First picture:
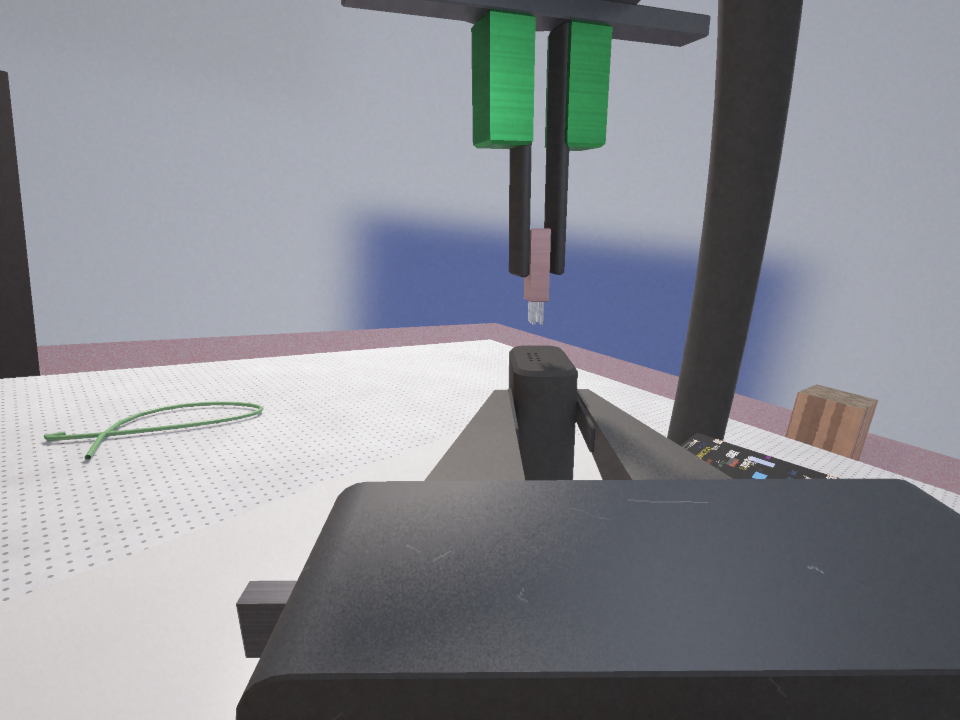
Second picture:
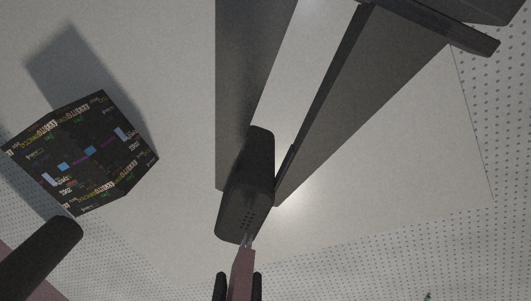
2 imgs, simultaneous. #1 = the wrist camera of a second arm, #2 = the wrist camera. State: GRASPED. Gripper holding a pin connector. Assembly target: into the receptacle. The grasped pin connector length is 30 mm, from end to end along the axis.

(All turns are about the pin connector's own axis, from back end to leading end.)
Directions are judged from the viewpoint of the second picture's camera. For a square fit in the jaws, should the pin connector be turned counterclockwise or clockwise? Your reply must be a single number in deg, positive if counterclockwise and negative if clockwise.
+18

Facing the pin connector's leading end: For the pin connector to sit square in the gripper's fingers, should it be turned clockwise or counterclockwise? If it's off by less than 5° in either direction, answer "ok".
clockwise
